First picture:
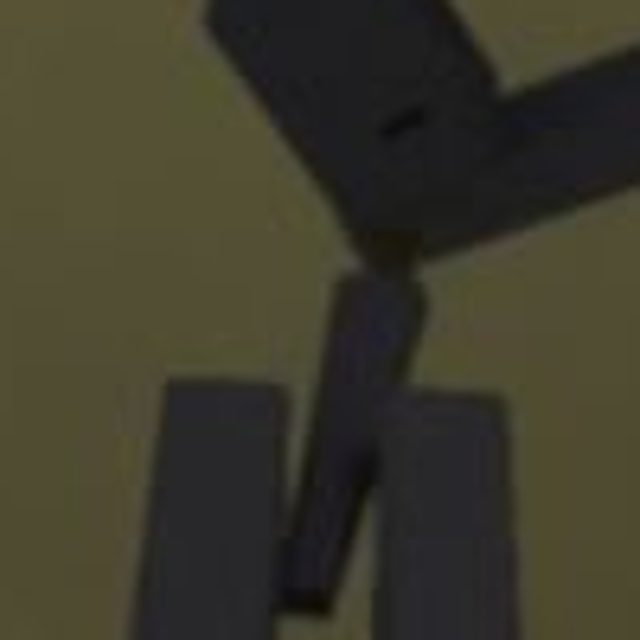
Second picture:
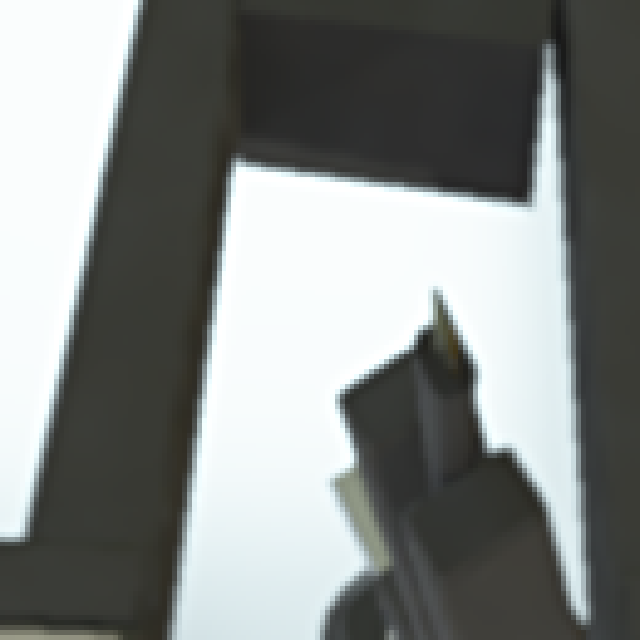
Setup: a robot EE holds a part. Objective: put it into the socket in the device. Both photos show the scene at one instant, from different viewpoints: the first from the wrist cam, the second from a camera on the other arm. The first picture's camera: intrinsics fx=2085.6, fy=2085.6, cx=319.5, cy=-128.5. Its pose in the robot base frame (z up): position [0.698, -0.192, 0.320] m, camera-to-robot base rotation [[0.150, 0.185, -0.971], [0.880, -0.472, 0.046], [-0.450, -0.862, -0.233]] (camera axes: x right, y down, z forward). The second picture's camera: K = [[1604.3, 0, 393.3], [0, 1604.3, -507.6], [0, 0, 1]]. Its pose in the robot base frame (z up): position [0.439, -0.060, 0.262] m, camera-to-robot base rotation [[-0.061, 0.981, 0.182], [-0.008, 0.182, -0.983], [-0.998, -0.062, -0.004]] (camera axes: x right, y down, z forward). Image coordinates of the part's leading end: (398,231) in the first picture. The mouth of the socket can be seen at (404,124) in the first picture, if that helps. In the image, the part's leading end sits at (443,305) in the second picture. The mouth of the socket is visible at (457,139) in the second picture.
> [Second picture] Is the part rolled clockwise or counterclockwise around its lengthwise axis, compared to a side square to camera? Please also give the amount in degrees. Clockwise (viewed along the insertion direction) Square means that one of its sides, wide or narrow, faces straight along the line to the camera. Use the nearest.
Can't tell exactly from this view: somewhere between 36° clockwise and 5° clockwise. I'd look again from closer, or from another side.

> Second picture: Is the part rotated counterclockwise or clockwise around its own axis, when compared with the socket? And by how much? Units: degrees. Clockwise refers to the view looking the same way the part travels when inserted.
Hard to tell from this view: somewhere between 48° clockwise and 17° clockwise. A closer look or another angle would help.

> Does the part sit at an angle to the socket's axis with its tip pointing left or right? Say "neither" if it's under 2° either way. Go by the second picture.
left

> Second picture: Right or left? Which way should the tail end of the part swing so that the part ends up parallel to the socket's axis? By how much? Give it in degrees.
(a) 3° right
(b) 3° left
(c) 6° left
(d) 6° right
b

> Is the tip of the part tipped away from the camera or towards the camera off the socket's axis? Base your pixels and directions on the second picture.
towards

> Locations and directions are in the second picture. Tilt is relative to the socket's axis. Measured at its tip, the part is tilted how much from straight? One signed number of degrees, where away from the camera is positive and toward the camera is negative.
-10°

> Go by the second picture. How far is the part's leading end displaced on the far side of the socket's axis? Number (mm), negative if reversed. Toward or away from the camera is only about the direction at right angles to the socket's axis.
0

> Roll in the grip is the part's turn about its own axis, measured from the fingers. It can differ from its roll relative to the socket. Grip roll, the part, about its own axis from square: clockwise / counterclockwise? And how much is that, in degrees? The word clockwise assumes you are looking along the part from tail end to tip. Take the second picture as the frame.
Unclear from this view: probably between 14° clockwise and 17° counterclockwise. I'd look again from closer, or from another side.
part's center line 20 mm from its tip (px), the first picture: (358,391)
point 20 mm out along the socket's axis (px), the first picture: (399,228)
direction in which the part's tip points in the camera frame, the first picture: [0.18, -0.43, 0.88]
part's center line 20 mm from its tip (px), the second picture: (446,414)
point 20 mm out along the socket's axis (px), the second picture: (445,300)
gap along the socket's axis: 21 mm
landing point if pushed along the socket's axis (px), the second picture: (456,138)
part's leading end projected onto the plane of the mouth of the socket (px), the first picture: (403,123)

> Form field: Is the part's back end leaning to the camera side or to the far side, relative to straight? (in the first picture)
The back end leans 8° to the far side.
